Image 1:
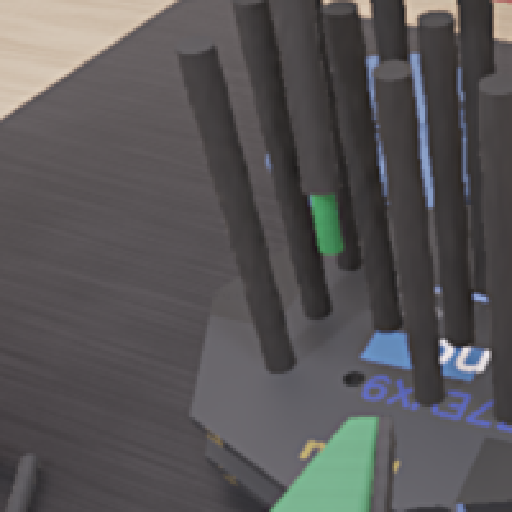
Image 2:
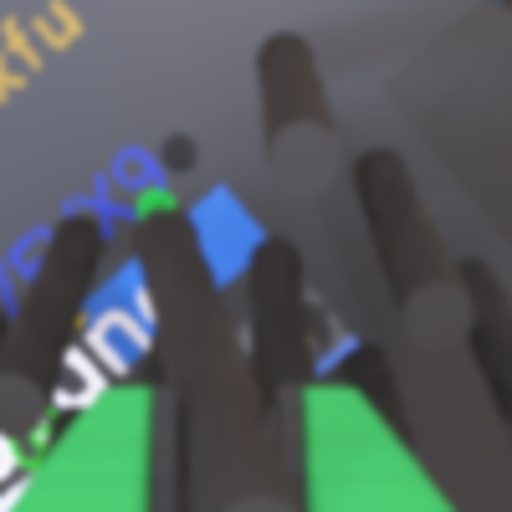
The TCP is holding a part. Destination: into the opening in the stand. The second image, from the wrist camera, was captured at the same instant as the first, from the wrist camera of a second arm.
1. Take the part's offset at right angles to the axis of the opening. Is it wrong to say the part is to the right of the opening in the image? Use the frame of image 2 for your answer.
Yes
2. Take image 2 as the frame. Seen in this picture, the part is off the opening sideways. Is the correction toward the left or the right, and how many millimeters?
Toward the right, 1 mm
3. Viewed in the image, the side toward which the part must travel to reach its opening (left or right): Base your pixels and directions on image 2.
Right
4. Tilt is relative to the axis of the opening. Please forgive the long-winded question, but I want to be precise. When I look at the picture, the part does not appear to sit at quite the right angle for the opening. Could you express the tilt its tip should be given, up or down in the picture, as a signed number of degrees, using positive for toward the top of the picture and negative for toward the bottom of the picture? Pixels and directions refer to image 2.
-4°
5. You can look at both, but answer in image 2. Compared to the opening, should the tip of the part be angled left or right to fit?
Right.
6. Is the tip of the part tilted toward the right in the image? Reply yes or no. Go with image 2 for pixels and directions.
no
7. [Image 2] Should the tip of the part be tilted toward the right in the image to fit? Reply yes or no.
yes
